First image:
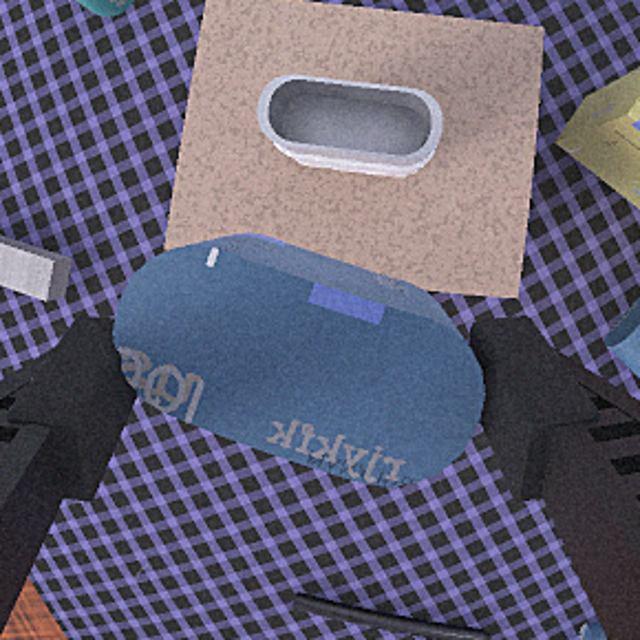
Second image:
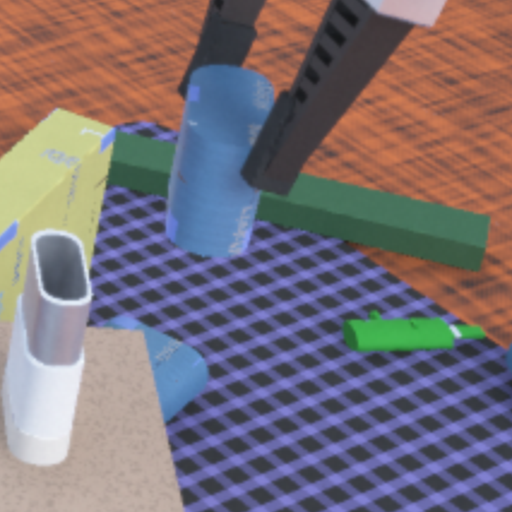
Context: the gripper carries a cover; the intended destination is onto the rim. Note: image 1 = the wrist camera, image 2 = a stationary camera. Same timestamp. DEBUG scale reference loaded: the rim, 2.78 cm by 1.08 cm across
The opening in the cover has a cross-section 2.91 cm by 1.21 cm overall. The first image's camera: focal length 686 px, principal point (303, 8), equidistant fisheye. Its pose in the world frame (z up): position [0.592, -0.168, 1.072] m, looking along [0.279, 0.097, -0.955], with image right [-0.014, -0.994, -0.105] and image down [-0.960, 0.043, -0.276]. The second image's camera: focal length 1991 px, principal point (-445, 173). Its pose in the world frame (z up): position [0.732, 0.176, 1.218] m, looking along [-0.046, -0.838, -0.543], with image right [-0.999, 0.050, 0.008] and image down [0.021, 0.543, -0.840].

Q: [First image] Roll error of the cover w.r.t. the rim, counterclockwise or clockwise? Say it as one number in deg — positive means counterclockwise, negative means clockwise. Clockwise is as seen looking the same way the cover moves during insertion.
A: -11
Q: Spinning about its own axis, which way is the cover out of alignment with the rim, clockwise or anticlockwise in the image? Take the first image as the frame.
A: It's out clockwise.
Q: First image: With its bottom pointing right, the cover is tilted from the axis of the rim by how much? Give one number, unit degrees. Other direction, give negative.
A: -1
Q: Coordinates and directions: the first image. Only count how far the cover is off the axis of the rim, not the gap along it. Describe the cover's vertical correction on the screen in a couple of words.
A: Move it up
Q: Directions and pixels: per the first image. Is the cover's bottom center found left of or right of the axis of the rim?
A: left
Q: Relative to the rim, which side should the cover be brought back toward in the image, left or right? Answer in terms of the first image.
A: Right
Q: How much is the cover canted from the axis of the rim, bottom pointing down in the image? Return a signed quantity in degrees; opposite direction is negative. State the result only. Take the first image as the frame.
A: 0
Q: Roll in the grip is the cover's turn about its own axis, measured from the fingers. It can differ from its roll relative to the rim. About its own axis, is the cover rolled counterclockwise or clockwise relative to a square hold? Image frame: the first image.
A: clockwise
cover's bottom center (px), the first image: (316, 320)
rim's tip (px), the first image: (349, 117)
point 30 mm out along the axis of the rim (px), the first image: (338, 82)
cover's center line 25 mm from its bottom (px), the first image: (296, 368)
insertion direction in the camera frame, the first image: [0.11, 0.28, 0.96]
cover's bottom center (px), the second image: (207, 213)
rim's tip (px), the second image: (61, 266)
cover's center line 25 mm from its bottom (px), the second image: (230, 110)
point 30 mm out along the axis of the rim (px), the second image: (82, 148)
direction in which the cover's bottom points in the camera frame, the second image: [-0.01, 0.85, 0.53]
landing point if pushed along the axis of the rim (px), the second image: (193, 274)
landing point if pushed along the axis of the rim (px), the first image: (325, 302)
